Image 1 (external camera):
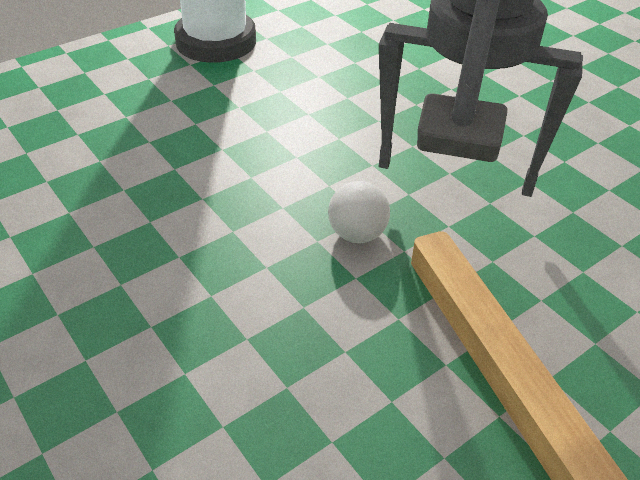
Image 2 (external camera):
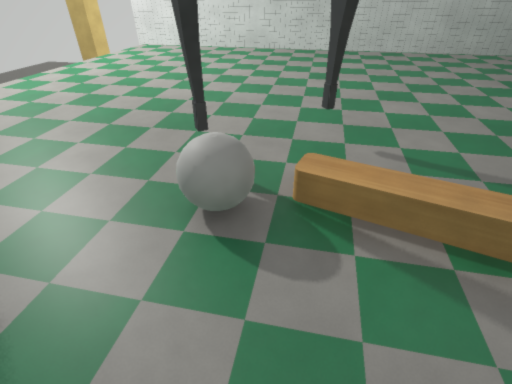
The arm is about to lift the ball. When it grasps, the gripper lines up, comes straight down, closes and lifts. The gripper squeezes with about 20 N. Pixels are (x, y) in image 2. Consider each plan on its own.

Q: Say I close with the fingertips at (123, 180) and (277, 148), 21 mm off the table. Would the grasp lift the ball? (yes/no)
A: no

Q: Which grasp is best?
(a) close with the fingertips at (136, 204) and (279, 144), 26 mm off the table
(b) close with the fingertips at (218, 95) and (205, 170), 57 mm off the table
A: (a)

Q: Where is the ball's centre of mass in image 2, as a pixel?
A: (216, 172)

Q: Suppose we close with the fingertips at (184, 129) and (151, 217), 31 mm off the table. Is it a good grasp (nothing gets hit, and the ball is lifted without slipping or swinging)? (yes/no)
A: no

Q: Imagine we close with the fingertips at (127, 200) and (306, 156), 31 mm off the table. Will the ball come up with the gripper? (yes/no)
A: no

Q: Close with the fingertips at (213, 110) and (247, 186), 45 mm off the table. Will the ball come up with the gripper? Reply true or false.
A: false
